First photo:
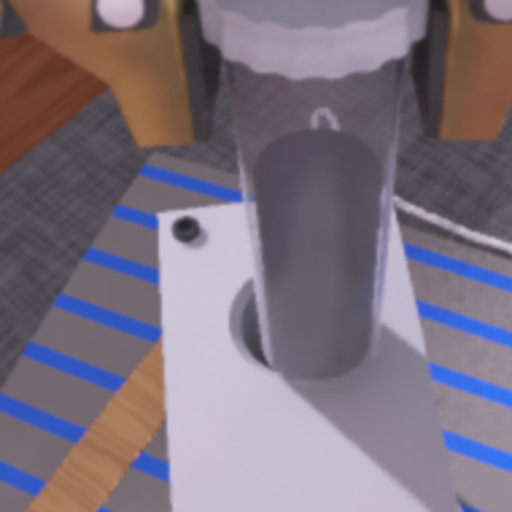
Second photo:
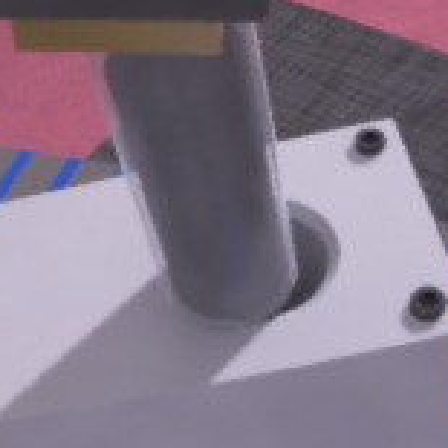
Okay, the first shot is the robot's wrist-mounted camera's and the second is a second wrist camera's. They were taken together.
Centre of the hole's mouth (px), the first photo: [298, 318]
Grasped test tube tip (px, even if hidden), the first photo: [320, 340]
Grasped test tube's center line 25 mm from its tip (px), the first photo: [319, 258]
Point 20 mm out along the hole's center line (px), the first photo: [294, 253]
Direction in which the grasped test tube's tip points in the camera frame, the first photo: [0.04, 0.47, 0.88]
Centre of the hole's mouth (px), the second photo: [260, 256]
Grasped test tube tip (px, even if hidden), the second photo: [230, 279]
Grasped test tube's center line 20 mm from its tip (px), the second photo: [209, 192]
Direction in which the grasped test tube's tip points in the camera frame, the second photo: [0.25, 0.64, 0.72]
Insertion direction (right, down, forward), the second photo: [0.25, 0.64, 0.72]
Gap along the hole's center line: 0 mm
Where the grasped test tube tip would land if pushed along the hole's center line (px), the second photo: [230, 279]
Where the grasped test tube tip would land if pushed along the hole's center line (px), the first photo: [320, 340]

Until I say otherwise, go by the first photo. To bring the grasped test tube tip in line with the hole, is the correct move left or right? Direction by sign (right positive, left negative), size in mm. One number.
-4

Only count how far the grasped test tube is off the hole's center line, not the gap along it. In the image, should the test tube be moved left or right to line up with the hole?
Left

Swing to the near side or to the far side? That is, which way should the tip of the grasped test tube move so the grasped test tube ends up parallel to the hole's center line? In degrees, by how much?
0°

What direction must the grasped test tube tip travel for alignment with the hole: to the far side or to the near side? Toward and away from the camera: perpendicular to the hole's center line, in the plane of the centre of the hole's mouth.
Far side

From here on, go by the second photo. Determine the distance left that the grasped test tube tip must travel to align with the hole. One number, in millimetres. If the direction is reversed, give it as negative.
-5
